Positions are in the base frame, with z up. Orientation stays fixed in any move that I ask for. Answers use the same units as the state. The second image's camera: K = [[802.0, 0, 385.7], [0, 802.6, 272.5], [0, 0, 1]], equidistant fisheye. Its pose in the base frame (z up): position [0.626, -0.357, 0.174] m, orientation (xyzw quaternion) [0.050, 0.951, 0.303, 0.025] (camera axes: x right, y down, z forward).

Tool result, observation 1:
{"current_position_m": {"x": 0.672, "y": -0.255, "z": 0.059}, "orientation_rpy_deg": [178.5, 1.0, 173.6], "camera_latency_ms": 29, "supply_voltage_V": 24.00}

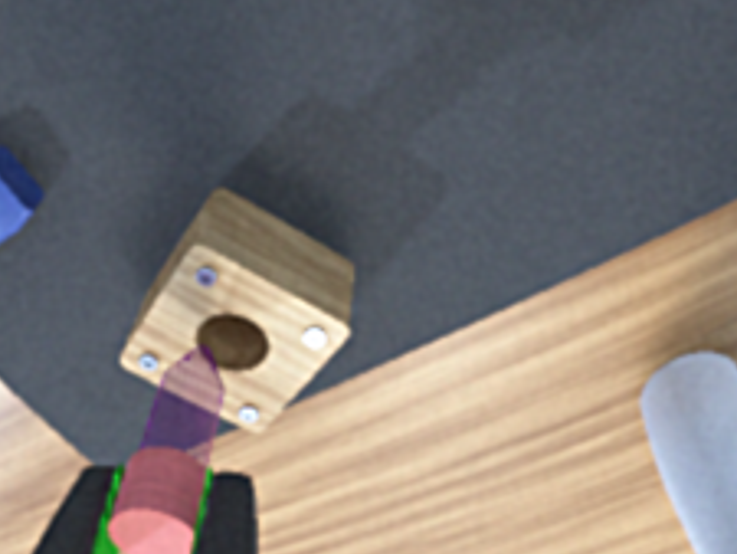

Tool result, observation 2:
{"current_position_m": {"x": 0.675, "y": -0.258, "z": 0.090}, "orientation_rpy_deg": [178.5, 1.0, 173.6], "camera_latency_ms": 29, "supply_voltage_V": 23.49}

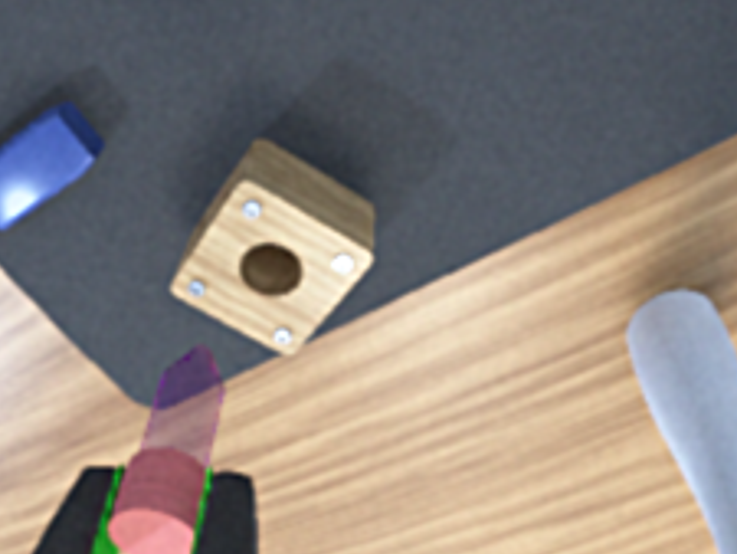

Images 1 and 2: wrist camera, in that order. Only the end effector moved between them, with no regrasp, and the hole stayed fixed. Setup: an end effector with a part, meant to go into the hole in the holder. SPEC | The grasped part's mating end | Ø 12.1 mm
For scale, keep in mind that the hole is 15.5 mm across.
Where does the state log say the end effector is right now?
{"x": 0.675, "y": -0.258, "z": 0.090}

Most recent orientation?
[178.5, 1.0, 173.6]

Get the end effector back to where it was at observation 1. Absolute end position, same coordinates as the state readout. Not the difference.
{"x": 0.672, "y": -0.255, "z": 0.059}

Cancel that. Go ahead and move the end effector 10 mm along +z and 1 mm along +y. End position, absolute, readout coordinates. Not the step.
{"x": 0.675, "y": -0.257, "z": 0.100}
